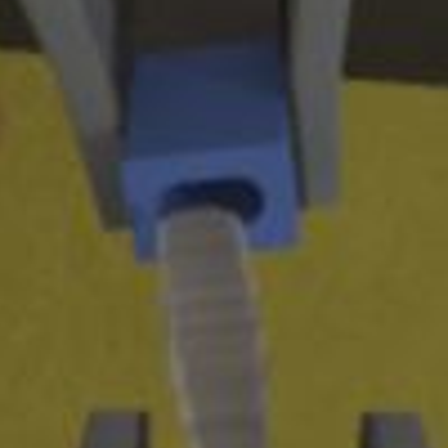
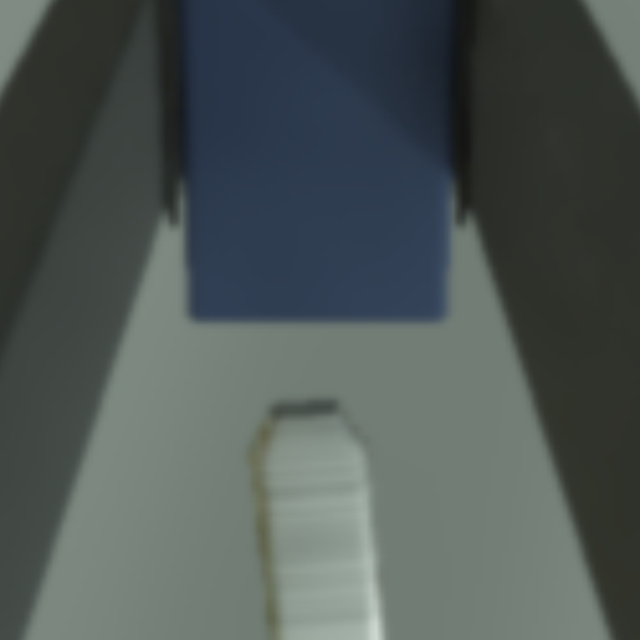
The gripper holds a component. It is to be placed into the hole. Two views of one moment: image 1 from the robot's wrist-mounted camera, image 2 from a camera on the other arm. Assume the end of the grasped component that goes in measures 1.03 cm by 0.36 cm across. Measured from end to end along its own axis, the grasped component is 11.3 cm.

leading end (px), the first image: [197, 216]
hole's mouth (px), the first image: [210, 204]
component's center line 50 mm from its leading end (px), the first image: [226, 425]
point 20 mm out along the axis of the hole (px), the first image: [208, 276]
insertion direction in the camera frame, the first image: [0.00, -0.53, 0.85]
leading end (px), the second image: [304, 408]
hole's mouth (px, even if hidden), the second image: [317, 270]
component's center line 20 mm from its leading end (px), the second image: [322, 591]
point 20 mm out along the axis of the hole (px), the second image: [317, 459]
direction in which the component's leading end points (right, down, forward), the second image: [-0.08, -0.90, -0.44]
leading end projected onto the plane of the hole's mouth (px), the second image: [304, 297]
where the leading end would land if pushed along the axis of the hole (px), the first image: [198, 177]
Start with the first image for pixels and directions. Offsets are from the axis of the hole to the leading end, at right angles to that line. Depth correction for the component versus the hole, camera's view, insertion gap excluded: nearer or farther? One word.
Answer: farther
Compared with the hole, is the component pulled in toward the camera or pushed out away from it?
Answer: Pulled in
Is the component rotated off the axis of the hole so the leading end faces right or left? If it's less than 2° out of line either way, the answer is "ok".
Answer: left
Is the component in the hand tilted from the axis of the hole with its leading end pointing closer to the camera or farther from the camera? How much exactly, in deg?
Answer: farther, 1°
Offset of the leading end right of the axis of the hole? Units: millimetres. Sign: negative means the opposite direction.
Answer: -1.7
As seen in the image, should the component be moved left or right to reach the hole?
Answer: Right
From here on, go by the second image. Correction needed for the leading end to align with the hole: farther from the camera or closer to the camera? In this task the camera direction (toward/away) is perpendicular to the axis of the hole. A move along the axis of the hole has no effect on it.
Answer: farther
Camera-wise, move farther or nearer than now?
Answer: Farther
